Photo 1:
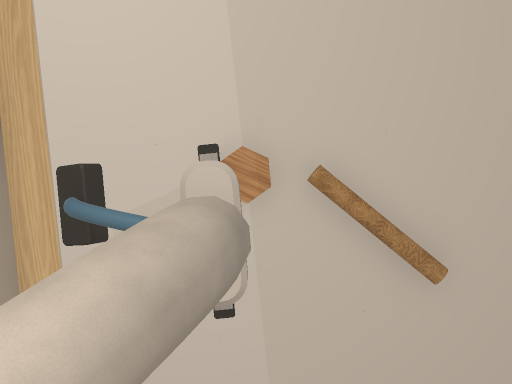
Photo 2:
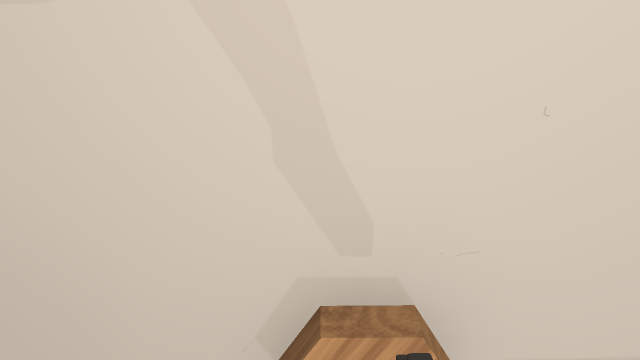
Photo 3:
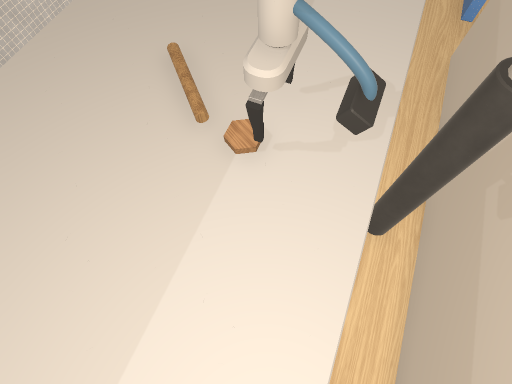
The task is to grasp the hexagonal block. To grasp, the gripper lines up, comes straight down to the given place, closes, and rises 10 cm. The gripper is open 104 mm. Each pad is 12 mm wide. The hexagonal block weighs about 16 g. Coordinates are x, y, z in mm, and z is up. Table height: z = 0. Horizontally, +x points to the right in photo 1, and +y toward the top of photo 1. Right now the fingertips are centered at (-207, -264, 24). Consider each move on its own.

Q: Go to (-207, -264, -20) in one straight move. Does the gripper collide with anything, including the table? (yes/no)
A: yes

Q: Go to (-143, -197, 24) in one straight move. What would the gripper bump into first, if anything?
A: Nothing

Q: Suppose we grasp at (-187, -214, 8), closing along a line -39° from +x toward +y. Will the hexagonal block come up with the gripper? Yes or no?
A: Yes

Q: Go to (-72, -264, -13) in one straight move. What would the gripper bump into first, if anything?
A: The hexagonal block

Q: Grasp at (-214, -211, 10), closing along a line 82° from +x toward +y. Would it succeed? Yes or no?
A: No

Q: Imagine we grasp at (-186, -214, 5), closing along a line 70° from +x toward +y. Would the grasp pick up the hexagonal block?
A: Yes

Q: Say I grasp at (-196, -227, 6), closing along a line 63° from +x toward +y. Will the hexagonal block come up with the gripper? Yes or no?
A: Yes

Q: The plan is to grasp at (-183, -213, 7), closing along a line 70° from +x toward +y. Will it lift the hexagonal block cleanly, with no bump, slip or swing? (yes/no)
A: yes

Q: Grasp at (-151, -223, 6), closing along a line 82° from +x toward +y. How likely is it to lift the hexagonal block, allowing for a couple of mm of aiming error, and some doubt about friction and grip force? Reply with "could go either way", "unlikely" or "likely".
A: unlikely

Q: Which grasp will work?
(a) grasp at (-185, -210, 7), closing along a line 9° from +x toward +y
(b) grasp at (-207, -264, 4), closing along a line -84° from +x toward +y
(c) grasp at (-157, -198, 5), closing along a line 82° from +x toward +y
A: (a)
